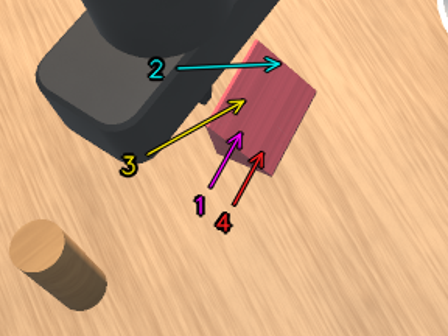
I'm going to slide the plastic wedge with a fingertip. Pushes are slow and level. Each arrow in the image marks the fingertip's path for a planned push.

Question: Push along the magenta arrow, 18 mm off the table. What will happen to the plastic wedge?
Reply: It slides along with almost no turn.
